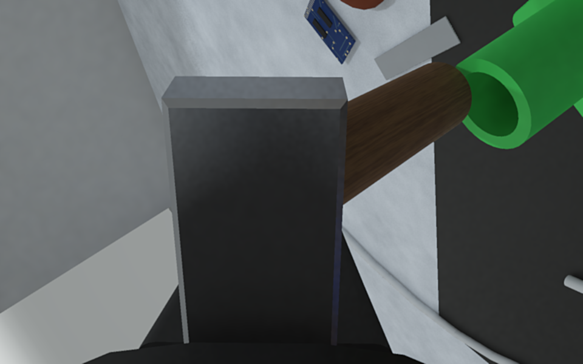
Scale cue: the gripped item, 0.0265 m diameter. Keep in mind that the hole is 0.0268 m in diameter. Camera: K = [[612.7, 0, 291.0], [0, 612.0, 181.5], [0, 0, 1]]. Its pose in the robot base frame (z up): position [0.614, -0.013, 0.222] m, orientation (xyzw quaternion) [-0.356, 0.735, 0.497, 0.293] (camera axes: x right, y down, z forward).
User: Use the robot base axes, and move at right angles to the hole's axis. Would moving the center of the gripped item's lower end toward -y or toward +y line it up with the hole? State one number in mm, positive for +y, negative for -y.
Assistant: -13
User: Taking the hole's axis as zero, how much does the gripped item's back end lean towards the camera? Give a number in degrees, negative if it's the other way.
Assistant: 26.9
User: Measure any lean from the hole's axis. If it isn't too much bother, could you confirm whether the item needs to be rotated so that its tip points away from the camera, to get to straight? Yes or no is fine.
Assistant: No
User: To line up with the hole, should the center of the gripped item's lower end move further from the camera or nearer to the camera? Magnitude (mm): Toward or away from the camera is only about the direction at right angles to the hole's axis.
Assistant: 13 mm nearer
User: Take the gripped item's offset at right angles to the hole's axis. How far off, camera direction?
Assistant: 13 mm too far from the camera.
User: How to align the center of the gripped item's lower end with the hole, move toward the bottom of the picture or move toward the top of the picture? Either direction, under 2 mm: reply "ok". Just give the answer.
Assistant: down
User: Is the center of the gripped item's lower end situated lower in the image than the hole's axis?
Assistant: no
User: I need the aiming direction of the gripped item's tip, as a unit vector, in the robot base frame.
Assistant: [0.00, 0.45, -0.89]
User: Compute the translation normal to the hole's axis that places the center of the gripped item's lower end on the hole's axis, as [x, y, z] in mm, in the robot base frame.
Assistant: [-13.6, -12.6, 0.0]
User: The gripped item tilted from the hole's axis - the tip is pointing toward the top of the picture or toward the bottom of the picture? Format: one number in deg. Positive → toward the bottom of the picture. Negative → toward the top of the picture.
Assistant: 1.0
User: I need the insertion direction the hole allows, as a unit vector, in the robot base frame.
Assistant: [0.00, 0.00, -1.00]
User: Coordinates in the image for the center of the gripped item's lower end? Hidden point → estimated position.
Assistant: x=438, y=96
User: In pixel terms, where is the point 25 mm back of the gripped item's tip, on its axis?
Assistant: x=408, y=113
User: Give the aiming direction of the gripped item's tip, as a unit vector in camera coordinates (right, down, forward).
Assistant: [0.60, -0.35, 0.72]
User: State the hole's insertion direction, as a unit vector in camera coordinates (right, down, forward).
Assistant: [0.79, -0.52, 0.33]
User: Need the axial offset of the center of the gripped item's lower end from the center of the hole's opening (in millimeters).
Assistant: 6
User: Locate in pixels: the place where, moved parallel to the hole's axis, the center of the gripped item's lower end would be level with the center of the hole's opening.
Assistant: x=449, y=88
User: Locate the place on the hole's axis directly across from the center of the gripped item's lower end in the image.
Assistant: x=476, y=113
